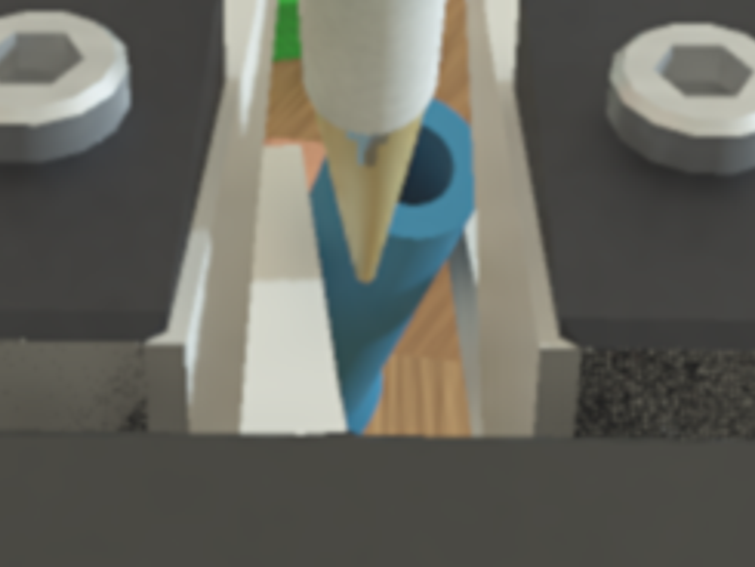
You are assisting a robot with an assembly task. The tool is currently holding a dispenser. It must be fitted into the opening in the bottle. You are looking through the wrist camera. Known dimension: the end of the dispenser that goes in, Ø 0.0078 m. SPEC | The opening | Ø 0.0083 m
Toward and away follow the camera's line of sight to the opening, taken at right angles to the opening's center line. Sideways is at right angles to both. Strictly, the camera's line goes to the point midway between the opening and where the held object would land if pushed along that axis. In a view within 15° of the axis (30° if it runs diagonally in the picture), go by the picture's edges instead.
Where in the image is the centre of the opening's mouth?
[409, 162]

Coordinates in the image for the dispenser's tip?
[365, 272]

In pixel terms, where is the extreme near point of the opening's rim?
[390, 199]

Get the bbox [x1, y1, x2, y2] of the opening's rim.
[363, 120, 454, 205]

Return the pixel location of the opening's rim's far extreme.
[427, 126]

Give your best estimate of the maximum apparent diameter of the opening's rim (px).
94

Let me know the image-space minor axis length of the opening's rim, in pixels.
82

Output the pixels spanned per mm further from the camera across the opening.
9.9

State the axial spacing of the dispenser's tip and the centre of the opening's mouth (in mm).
1.9

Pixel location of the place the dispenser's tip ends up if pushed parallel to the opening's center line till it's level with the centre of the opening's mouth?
[360, 281]

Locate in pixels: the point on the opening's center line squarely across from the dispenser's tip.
[414, 153]

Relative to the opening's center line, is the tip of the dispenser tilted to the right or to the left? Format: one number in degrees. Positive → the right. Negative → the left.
7

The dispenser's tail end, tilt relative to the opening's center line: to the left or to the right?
left

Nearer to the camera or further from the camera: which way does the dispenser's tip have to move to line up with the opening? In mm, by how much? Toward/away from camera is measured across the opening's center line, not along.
12.2 mm further

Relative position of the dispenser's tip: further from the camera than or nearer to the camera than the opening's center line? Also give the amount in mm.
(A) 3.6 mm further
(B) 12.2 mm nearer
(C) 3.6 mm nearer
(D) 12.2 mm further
B

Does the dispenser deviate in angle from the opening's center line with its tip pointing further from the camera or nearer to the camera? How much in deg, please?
13 degrees further

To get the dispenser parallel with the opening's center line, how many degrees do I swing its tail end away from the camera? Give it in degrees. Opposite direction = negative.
13
